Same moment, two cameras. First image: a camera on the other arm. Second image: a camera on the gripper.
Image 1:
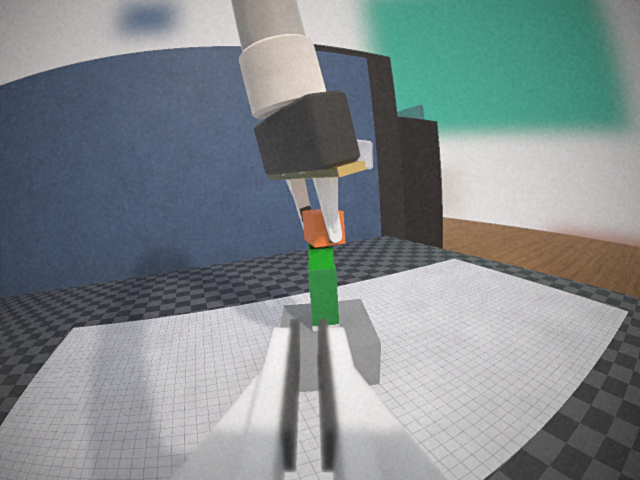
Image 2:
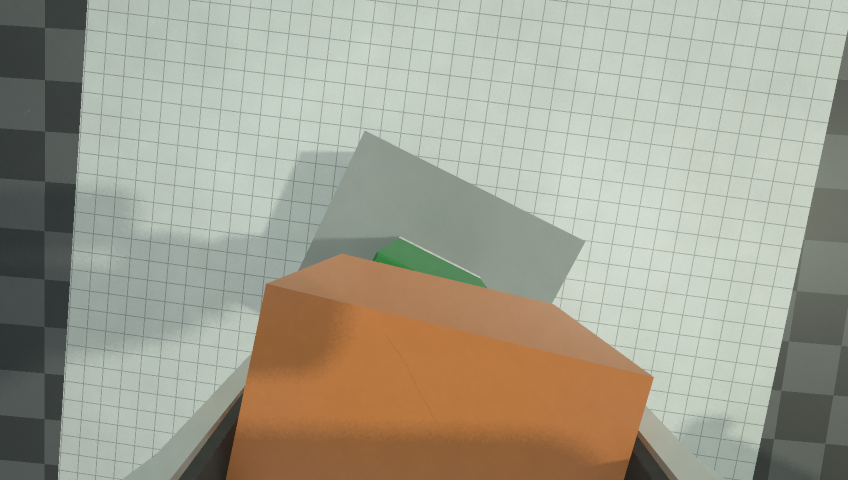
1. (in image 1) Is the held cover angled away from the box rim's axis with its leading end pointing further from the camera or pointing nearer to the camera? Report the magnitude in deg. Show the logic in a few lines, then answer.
If it were straight, the held cover would be seen about 79° from end-on
It's seen about 79° from end-on
Its back end leans 79 - 79 = 0°
So: 0 degrees

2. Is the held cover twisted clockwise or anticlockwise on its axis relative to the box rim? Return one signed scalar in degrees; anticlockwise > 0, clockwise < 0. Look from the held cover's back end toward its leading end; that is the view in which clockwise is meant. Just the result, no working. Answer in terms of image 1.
13

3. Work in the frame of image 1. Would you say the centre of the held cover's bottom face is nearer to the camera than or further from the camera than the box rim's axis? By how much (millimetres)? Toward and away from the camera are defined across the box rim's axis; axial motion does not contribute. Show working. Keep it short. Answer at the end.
Image 1: leading end at (323, 241), box rim at (319, 245)
Image 2: leading end at (429, 351), box rim at (416, 361)
Let g be the gap along the axis, d the offset away from image 1's camera, and s the offset to the right in image 1
s ≈ 3.7 mm
In image 1 it looks 2.8 mm out along the axis: 0.98 g + 0.21 d = 2.8
In image 2 it looks 1.9 mm across the axis (right is positive): -0.93 d + 0.38 s = 1.9
Solving: g = 3.0 mm, d = -0.5 mm
So: nearer, 0.5 mm

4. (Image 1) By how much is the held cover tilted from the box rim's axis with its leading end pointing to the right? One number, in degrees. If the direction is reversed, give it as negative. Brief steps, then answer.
Leading end at (323, 241)
20 mm back along its center line: (322, 218)
If it were straight, that would be at (322, 218)
The difference has a component of 0.0 px to the right
At about 1.2 px/mm, that's 0.0 / 1.2 = 0.0 mm
Its back end leans asin(0.0 / 20) = 0° that way
So: 0

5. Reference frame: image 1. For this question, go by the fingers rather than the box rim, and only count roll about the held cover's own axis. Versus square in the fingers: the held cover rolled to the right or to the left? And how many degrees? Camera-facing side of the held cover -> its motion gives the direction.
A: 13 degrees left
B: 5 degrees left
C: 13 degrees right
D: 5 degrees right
A
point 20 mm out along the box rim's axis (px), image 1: (317, 221)
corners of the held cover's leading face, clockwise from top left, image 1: (304, 239), (331, 236), (345, 243), (314, 247)
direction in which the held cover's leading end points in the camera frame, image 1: [0.08, 0.98, 0.19]
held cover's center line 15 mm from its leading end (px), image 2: (428, 398)
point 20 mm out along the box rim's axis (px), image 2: (408, 431)
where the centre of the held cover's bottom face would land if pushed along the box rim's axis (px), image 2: (429, 344)
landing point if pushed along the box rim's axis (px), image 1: (324, 245)
